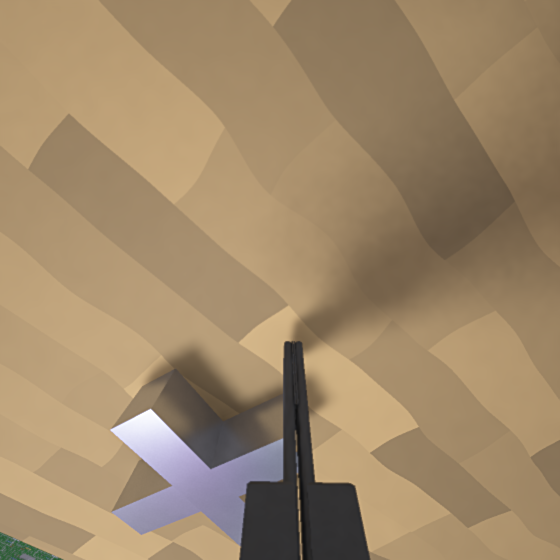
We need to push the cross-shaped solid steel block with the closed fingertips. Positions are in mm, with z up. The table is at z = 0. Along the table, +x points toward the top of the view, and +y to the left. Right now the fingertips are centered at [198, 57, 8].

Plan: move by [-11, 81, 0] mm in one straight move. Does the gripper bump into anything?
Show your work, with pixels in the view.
Path of the gripper's tip: [292, 354] to [139, 372]
Height above the table: 8 mm to 8 mm
After 58 mm, a finger hits the cross-shaped solid steel block at [160, 419].
Answer: Yes.

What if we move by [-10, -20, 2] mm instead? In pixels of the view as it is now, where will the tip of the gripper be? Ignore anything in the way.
[330, 372]

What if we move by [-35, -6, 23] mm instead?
[306, 446]

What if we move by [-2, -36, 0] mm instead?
[361, 357]
